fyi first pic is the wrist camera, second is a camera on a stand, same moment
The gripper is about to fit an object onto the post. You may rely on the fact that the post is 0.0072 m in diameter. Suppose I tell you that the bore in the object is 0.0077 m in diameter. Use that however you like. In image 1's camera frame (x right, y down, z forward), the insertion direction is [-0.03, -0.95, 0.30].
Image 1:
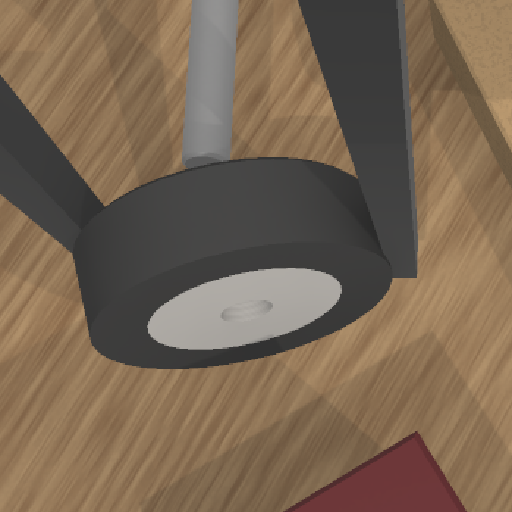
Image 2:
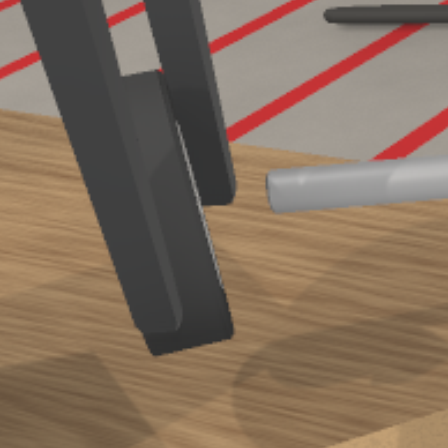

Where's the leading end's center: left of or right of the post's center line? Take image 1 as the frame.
right
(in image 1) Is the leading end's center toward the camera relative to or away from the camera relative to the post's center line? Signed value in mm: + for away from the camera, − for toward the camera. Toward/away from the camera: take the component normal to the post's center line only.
-1
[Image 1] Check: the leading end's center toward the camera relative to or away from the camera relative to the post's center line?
toward
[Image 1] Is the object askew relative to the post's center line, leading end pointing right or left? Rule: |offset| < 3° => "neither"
left
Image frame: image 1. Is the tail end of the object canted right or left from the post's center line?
right
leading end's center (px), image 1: (226, 230)
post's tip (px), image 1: (205, 165)
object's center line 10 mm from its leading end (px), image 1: (241, 290)
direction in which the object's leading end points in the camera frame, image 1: [-0.29, -0.92, 0.27]
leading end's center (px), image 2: (200, 205)
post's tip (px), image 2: (270, 192)
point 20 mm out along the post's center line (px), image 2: (150, 202)
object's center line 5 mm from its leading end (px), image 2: (169, 212)
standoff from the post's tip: 11 mm
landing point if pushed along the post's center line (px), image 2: (266, 200)
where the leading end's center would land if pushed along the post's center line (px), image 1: (230, 164)
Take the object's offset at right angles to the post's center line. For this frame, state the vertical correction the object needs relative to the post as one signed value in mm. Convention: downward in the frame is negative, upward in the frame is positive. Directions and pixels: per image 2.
+1 mm
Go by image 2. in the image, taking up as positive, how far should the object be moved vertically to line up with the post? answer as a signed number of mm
+1 mm
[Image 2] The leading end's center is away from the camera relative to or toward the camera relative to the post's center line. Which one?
toward
